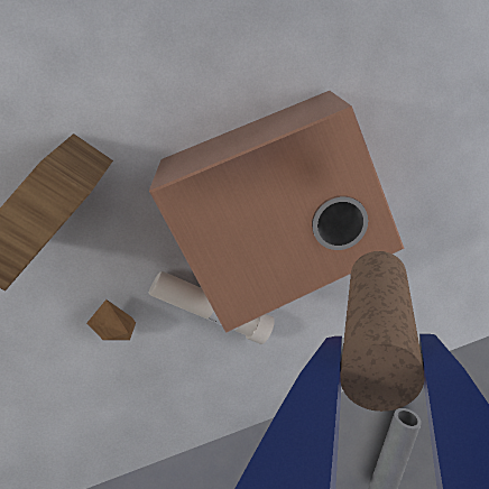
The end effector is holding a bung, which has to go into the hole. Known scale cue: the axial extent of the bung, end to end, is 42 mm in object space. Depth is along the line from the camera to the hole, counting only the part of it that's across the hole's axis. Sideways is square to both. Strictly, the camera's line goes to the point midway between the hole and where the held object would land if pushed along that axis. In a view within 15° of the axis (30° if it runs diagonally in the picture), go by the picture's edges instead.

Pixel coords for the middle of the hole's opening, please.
(340,223)
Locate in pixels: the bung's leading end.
(378,275)
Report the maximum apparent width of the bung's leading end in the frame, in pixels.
56 px
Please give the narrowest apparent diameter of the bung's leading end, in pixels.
48 px
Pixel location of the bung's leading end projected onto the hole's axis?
(379,291)
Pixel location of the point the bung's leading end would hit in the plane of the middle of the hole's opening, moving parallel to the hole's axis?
(339,211)
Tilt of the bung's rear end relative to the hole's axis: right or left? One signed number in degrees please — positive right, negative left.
-16
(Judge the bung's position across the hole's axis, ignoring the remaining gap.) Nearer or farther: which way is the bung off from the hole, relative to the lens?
Nearer
